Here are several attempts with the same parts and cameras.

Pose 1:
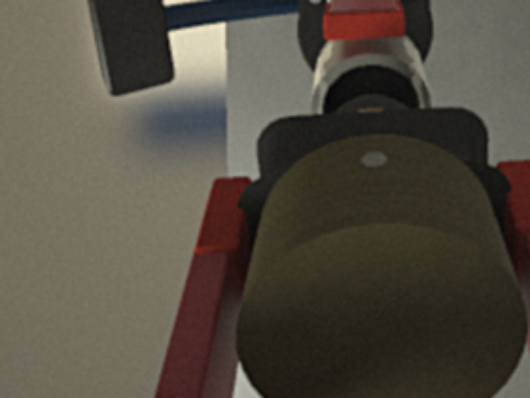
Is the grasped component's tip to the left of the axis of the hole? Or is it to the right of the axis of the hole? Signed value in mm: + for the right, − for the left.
0.0
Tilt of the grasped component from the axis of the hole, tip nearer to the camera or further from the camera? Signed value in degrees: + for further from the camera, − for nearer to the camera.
0.0
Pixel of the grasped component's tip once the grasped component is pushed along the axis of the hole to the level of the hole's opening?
x=371, y=108

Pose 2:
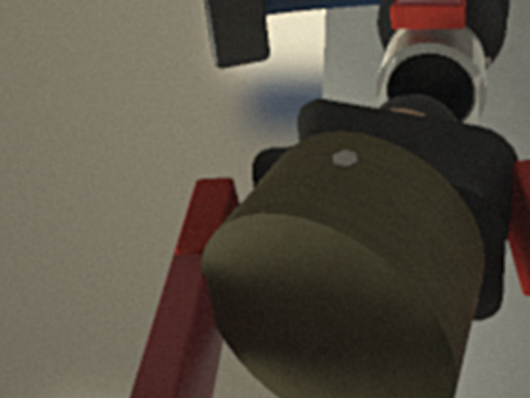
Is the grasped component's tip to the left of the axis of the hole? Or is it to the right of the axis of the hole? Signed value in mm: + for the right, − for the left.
-0.8
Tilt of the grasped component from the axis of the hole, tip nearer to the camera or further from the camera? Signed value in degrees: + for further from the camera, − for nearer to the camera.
-2.2
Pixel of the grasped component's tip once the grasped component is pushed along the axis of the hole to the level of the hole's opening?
x=429, y=82

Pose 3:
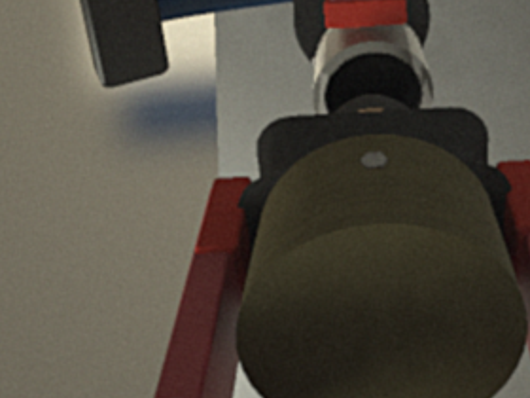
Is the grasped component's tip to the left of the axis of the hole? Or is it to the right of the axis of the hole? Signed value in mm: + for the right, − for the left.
-1.3
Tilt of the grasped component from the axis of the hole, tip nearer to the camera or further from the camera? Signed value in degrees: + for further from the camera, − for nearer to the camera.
1.3
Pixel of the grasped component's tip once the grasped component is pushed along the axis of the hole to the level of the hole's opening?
x=370, y=107

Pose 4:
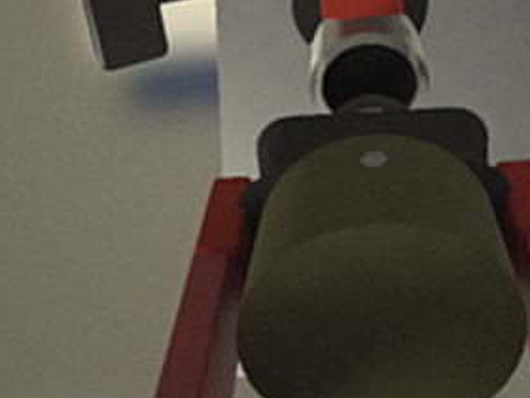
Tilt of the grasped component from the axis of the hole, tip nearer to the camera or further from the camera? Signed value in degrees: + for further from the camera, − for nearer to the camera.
4.1
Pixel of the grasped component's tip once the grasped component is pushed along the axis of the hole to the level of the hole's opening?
x=370, y=100

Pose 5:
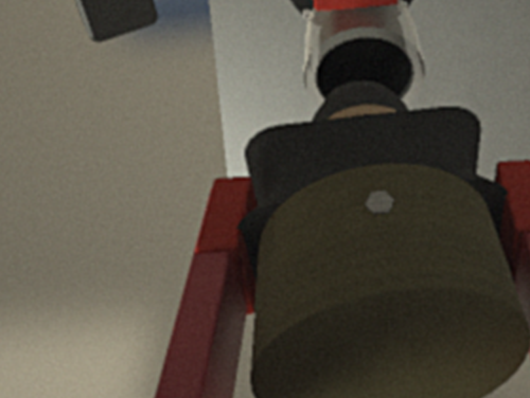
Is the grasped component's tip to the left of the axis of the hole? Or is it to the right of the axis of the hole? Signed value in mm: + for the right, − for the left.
-2.3
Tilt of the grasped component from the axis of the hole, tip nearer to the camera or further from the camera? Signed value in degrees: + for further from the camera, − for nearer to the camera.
0.0
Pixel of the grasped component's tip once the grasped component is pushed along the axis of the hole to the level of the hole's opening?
x=356, y=78

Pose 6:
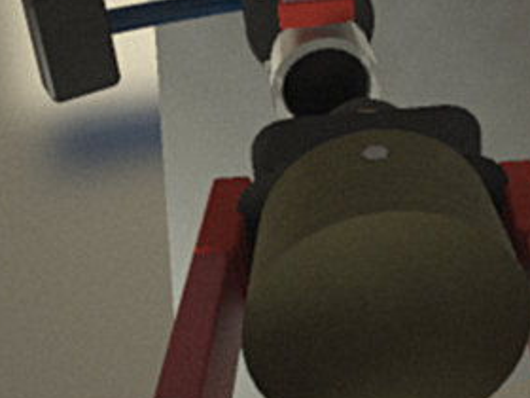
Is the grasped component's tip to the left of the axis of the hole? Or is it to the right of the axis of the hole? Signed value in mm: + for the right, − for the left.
7.9
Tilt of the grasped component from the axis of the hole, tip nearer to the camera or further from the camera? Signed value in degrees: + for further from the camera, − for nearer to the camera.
3.2
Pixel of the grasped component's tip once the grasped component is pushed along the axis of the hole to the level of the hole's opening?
x=351, y=85

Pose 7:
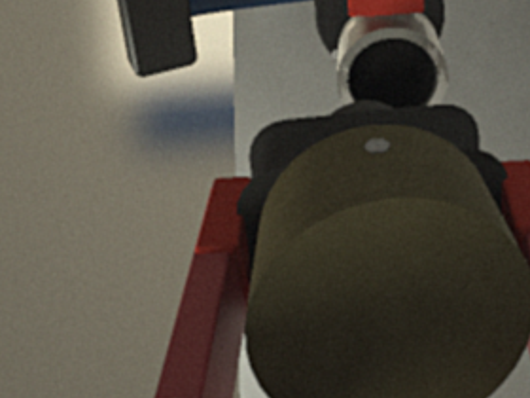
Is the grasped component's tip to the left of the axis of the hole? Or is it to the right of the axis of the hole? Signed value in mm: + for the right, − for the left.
-10.3
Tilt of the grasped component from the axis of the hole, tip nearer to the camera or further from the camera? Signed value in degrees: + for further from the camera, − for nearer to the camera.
4.5
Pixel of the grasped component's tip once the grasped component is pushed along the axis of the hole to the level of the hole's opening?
x=361, y=94

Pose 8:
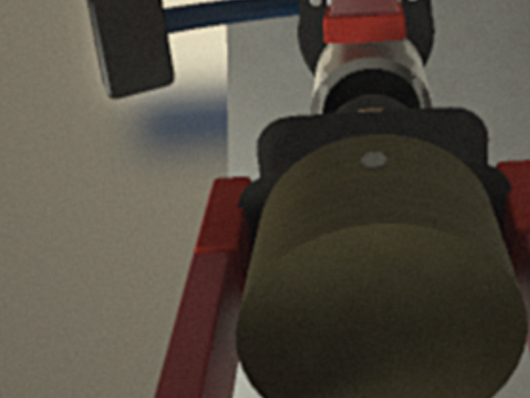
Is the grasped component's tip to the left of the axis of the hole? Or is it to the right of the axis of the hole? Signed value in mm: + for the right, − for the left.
-0.1
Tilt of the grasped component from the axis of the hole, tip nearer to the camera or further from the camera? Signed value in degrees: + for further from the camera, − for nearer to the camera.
-0.2
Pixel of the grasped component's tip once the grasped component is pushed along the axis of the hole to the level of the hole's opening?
x=371, y=112
